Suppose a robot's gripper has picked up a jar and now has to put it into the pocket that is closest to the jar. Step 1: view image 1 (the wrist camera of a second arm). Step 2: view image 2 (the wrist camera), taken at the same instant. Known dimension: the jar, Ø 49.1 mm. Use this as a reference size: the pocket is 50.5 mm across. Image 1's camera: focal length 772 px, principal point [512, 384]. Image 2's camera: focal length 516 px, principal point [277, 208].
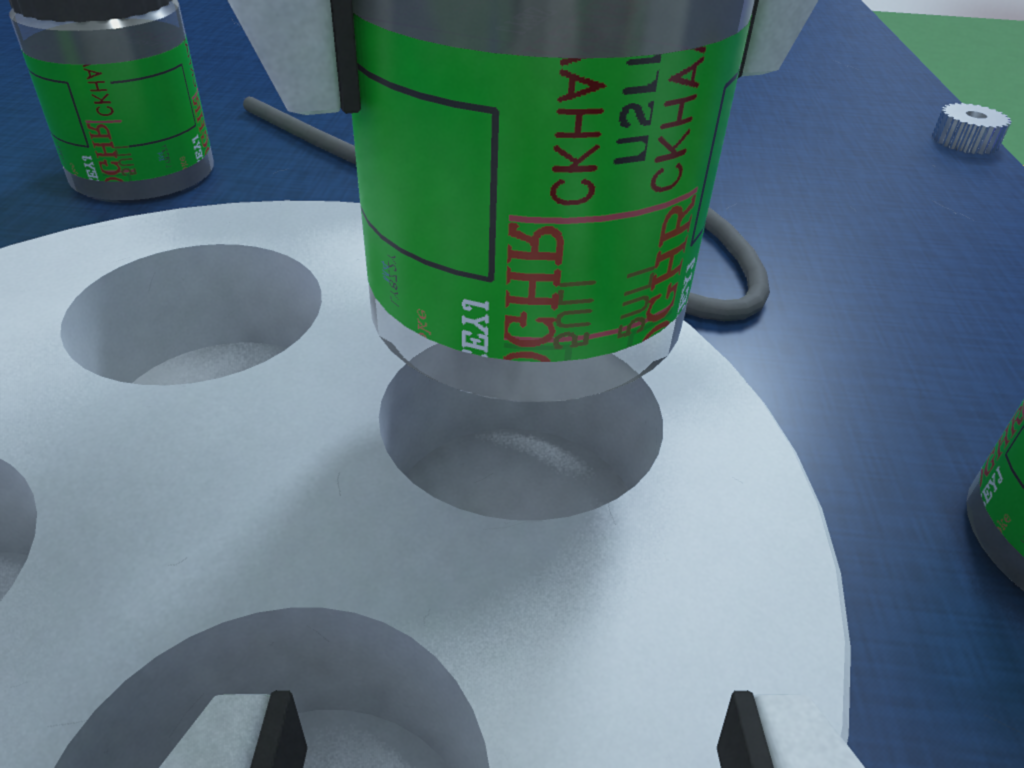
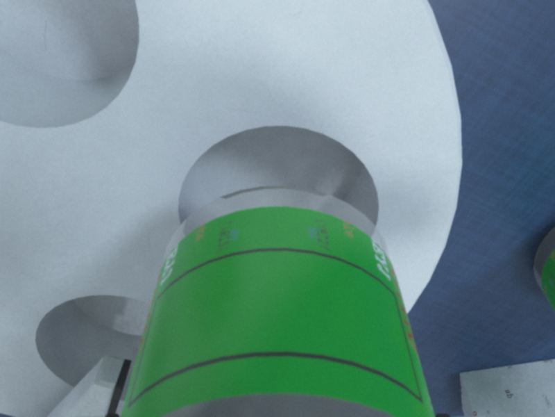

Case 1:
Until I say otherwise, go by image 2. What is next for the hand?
It's lined up and straight, so push it straight in.

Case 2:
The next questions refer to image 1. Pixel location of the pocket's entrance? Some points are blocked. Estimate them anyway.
[521, 410]

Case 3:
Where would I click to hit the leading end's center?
[526, 309]

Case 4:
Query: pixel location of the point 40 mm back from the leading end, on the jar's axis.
[542, 49]

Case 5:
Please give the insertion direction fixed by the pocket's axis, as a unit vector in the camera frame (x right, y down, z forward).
[-0.04, 0.76, 0.64]

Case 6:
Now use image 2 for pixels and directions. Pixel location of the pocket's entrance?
[278, 216]

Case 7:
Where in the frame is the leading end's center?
[277, 275]

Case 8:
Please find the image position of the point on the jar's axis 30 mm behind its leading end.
[277, 395]

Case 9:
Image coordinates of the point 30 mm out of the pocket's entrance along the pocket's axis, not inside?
[278, 303]

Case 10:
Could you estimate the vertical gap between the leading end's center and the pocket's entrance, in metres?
0.0218 m

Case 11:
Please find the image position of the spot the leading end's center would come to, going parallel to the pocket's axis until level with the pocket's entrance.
[277, 215]

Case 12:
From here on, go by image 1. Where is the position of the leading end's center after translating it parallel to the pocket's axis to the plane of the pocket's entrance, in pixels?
[520, 410]

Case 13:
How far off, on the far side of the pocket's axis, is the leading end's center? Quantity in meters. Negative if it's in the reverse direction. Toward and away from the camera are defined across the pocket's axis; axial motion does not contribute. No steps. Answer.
0.0000
